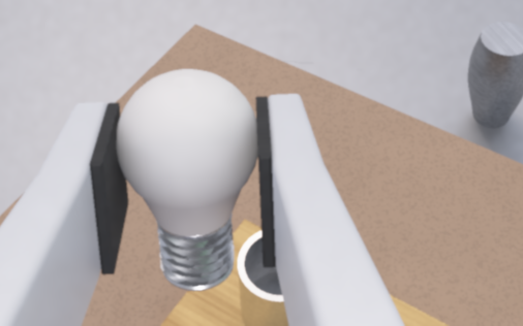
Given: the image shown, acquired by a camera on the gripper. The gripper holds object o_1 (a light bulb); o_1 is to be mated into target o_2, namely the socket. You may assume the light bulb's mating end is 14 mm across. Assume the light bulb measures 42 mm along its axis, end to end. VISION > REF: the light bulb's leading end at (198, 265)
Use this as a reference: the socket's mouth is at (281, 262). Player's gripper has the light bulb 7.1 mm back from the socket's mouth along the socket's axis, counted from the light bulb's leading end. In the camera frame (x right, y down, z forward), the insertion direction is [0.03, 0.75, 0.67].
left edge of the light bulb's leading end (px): (162, 267)
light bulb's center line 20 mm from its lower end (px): (191, 183)
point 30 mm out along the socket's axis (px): (279, 164)
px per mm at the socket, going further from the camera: 4.4
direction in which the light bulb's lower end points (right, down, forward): [0.03, 0.86, 0.51]
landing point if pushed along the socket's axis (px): (200, 286)
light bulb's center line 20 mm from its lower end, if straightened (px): (190, 199)
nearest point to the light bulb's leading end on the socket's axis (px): (280, 241)

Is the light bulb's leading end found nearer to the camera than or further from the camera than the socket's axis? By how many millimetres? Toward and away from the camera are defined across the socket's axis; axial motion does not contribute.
3.9 mm nearer

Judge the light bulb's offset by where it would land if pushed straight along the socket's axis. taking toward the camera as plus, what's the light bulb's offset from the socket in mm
+3.9 mm

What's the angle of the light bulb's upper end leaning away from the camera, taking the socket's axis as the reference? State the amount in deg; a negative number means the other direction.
11

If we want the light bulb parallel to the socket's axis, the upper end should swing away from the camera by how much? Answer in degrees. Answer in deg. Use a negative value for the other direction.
-11
